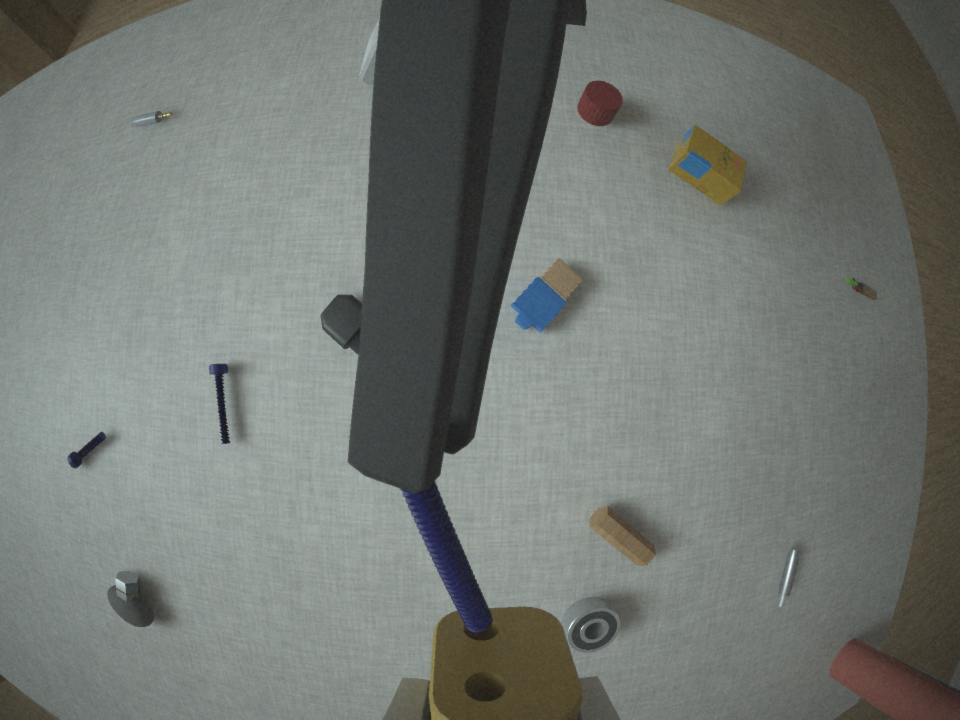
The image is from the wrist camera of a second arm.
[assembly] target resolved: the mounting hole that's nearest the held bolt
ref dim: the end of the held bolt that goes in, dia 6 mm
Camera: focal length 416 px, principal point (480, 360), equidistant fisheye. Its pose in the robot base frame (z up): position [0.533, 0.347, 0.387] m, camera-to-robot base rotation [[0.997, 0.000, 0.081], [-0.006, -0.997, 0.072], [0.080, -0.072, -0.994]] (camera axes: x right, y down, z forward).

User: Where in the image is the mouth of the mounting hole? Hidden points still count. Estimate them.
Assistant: (481, 628)
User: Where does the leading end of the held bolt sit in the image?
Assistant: (479, 622)
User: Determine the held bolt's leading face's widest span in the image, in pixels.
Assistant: 28 px
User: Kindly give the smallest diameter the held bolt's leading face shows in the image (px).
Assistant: 20 px
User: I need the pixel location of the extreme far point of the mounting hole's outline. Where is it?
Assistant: (481, 617)
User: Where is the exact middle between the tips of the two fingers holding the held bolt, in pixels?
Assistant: (417, 459)
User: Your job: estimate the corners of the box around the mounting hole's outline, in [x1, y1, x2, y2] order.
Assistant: [463, 617, 499, 640]
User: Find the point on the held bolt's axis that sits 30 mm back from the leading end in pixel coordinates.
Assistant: (429, 512)
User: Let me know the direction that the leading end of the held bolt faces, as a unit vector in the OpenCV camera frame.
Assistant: [0.28, 0.93, 0.24]
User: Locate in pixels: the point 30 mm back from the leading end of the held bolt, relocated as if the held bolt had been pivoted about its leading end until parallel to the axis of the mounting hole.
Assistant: (481, 496)
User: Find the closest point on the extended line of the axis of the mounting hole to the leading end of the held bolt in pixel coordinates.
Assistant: (481, 616)
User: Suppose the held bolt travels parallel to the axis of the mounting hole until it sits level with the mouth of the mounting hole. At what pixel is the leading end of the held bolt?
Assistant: (479, 634)
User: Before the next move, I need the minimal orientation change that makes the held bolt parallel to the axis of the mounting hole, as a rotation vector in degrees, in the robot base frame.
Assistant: [-6, 3, -17]
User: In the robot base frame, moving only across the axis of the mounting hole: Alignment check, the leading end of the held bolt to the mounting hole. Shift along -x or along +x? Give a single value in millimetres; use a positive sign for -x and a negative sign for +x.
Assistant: -1
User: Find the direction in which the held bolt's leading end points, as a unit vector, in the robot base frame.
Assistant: [0.30, -0.91, -0.28]
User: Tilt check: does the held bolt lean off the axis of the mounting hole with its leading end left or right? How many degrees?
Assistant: right, 17 deg
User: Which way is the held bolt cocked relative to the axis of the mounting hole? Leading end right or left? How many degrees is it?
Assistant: right, 17 deg
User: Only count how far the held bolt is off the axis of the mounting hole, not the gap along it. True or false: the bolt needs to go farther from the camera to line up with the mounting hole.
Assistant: True
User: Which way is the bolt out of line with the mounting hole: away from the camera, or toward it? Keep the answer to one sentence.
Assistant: It is out of line toward the camera.
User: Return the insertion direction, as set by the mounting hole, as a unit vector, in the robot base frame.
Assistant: [0.00, -0.98, -0.20]
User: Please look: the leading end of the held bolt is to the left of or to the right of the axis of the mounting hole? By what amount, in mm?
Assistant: 0 mm
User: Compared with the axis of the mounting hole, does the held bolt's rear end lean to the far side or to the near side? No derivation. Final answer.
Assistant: near side
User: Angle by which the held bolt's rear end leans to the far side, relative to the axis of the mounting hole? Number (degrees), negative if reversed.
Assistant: -7
